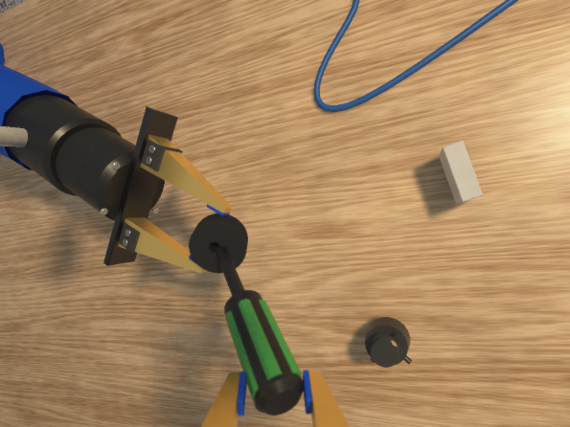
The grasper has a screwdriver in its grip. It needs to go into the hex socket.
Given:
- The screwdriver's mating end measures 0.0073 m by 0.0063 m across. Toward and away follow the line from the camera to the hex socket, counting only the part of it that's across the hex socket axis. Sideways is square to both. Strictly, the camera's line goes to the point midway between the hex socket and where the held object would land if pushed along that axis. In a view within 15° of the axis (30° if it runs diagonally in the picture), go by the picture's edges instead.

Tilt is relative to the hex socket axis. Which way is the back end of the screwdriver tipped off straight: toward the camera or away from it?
The back end is tipped away from the camera.
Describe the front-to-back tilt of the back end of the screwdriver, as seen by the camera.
Leaning away from the camera
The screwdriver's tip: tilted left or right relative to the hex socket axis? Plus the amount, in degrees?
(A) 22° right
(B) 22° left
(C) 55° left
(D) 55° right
B
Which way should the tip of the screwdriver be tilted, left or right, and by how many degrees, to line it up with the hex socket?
Right, 22 degrees
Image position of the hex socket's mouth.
x=214, y=247
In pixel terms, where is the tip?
x=221, y=250
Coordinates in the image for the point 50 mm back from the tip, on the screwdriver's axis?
x=242, y=303
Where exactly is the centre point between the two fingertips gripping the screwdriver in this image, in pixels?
x=274, y=377
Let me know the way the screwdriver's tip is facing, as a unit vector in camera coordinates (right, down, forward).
[-0.37, -0.49, 0.79]
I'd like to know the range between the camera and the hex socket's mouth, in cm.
21.4 cm
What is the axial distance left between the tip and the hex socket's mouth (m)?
0.0013 m
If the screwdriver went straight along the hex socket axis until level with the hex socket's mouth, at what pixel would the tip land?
x=221, y=249
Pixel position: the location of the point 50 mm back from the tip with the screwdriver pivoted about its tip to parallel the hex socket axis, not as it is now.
x=207, y=292
